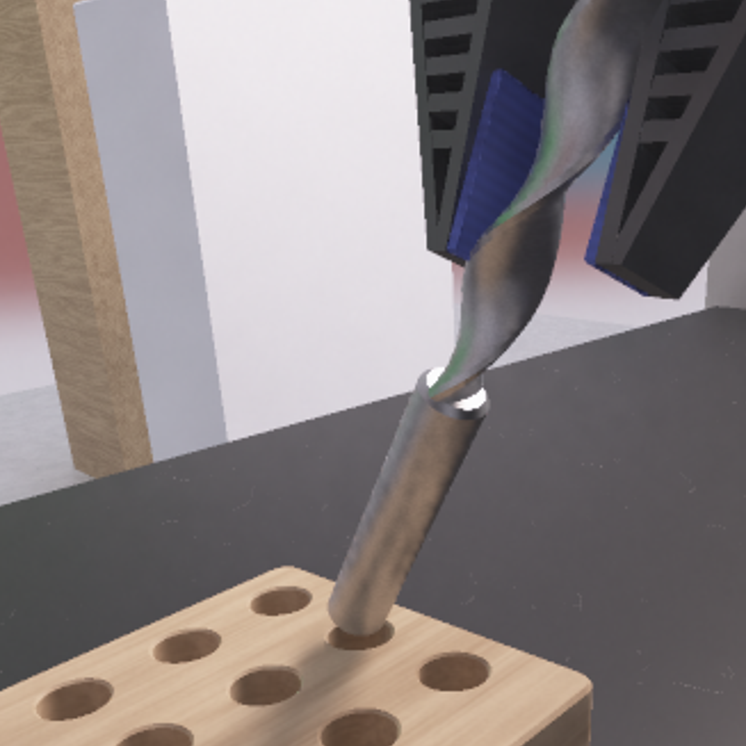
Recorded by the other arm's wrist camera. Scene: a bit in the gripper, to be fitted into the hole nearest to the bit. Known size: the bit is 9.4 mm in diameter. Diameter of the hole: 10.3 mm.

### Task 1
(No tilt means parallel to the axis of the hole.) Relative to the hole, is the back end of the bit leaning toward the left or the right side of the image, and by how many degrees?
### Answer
Toward the right side, 18 degrees
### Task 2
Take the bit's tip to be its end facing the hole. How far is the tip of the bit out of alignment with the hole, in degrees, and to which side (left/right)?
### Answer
18 degrees, left
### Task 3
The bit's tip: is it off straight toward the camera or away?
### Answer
Away, by 27°.
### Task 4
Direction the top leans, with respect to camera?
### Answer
Toward the camera.
